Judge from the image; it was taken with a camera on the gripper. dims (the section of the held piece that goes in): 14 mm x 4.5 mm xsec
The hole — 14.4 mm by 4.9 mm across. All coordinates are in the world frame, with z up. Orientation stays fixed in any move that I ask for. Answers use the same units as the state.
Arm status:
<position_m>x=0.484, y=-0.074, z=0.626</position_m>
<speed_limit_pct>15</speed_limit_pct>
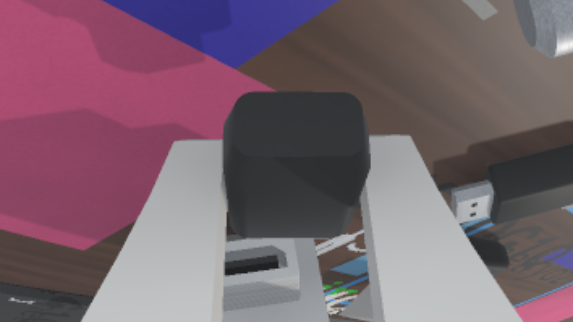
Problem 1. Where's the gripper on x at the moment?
0.484
